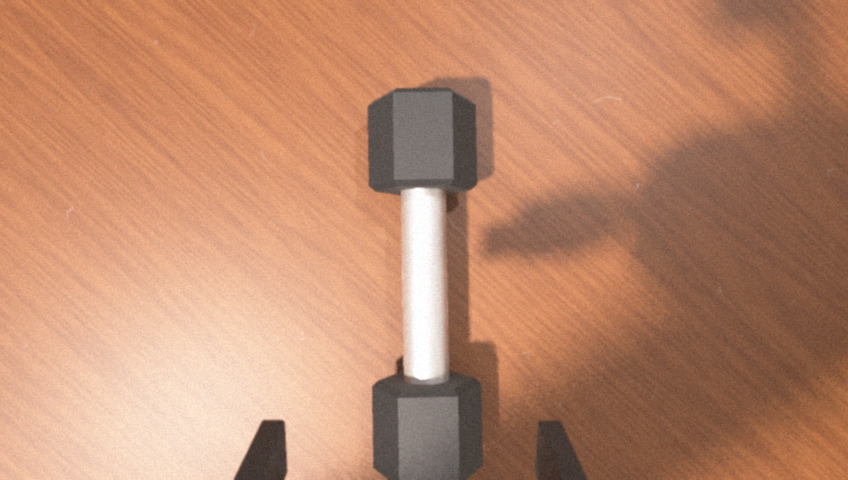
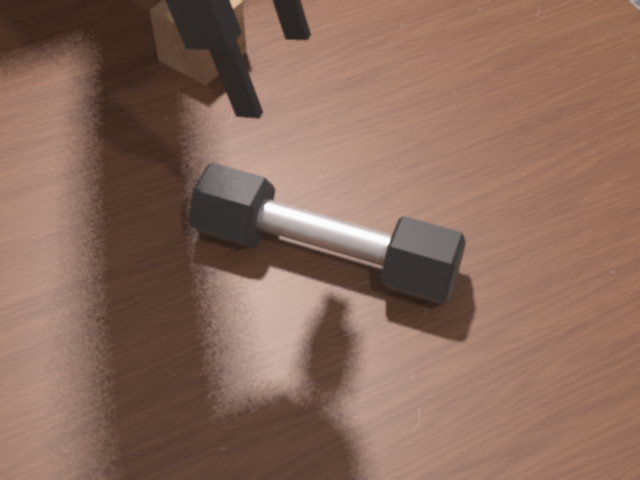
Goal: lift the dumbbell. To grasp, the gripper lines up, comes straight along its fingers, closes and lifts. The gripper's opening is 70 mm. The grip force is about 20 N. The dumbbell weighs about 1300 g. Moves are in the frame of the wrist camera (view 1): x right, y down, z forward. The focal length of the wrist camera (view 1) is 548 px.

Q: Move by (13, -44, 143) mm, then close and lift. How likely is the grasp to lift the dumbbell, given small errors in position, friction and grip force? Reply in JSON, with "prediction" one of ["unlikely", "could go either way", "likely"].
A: {"prediction": "could go either way"}

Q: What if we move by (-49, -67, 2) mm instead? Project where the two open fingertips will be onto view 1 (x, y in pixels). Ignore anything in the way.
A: (117, 206) and (364, 209)

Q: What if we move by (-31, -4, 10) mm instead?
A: (190, 418) and (424, 419)
